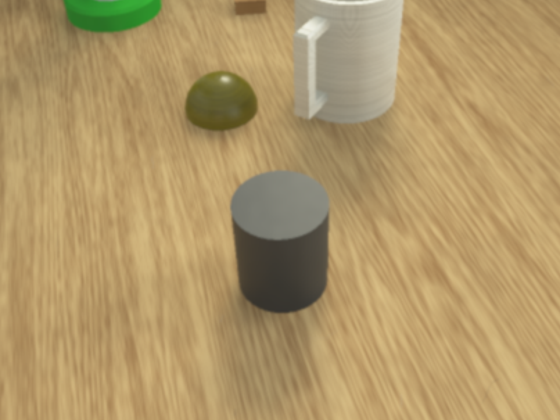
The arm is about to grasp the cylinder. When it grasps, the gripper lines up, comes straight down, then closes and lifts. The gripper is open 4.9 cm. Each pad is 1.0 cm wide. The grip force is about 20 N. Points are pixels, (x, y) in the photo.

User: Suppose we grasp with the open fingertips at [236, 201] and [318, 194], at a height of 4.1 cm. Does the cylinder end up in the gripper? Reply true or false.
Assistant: false
